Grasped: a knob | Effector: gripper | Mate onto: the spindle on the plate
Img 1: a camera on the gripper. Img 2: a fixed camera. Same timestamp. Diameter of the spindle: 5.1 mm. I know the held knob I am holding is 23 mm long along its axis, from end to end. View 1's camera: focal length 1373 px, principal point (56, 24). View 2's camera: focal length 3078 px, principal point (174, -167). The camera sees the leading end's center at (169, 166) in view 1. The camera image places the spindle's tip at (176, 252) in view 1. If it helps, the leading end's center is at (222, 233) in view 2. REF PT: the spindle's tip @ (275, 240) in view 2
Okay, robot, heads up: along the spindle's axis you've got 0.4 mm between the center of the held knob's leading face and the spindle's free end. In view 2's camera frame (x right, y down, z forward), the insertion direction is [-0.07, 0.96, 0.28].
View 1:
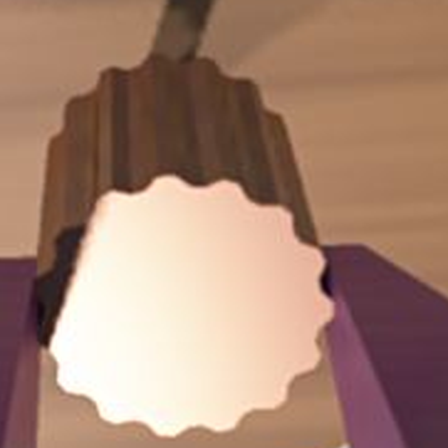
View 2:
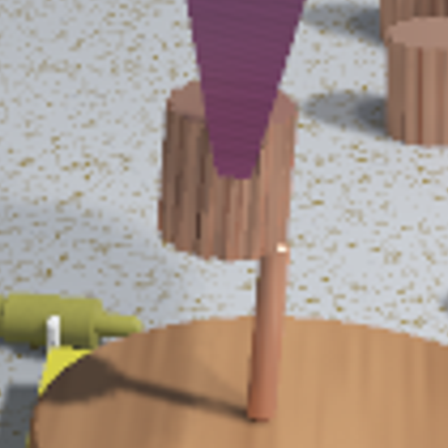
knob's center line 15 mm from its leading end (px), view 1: (176, 253)
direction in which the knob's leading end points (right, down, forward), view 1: [0.04, -0.35, 0.94]
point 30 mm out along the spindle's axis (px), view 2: (290, 70)
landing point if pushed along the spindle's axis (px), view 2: (222, 235)
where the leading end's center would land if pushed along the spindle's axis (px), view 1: (168, 164)
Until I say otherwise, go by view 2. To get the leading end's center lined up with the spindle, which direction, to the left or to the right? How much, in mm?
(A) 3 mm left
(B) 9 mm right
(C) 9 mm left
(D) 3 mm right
B
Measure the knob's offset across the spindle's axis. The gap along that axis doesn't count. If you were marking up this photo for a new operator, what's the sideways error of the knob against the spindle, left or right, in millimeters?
Left, 9 mm
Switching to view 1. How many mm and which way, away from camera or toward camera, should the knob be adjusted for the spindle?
9 mm away from the camera.
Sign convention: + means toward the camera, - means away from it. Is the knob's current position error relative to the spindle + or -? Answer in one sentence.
The error is +.
